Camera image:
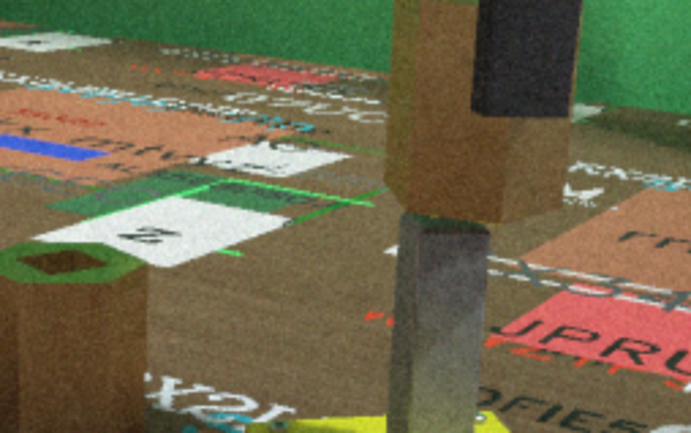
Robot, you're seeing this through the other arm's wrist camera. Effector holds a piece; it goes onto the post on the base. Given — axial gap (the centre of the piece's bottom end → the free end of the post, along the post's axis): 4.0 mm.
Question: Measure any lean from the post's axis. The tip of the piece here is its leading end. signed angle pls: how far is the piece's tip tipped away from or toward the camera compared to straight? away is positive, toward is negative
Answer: +5°

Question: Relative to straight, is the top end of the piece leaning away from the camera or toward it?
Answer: It leans 5 degrees toward the camera.

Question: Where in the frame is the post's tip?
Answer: (445, 219)

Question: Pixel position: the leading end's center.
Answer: (471, 196)

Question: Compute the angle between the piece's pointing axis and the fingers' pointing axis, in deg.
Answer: 5

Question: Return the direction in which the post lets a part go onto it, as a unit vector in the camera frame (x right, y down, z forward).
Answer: [-0.06, 0.97, 0.25]

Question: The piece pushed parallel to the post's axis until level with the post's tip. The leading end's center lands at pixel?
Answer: (470, 219)

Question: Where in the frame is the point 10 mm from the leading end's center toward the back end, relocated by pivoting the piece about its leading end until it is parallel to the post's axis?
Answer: (476, 138)

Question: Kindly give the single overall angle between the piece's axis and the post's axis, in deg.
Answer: 5
